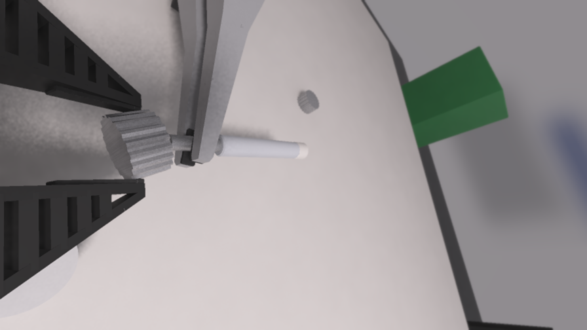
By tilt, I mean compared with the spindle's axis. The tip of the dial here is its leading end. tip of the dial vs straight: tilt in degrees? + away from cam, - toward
+4°

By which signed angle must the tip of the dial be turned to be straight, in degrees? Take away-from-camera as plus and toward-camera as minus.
-4°

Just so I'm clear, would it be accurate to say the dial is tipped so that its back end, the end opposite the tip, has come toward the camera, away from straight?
Yes

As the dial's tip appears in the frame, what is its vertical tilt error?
Tip tilted up
